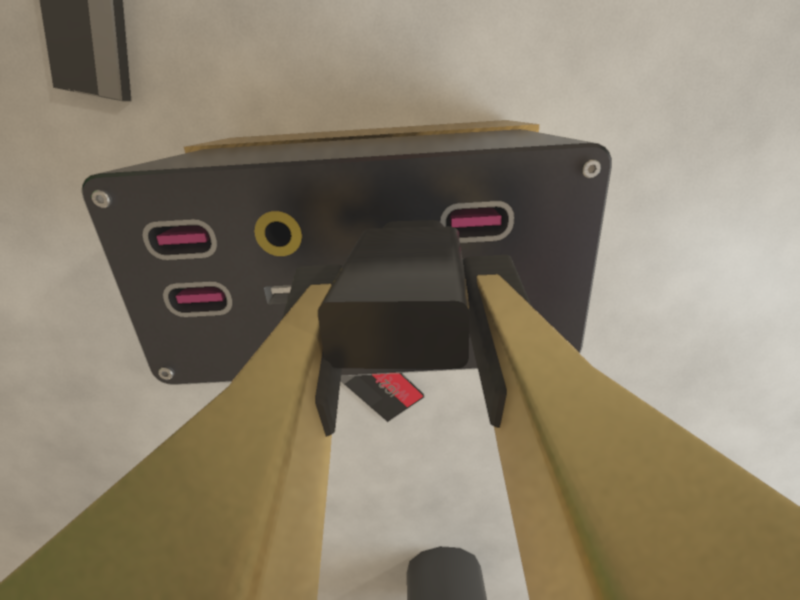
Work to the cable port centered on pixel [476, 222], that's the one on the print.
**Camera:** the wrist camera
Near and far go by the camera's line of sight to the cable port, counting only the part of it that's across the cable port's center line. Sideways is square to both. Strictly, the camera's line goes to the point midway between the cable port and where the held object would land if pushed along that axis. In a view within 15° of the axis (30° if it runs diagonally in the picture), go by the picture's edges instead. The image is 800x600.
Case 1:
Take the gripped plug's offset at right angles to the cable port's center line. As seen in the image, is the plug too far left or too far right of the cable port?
Too far left
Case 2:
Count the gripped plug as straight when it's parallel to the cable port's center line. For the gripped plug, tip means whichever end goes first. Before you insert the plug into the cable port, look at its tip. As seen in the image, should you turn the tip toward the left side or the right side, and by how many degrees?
The left side, 6 degrees
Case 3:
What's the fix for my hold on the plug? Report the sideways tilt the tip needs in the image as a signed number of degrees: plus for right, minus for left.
-6°
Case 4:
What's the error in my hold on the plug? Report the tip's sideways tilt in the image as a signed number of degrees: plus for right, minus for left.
6°
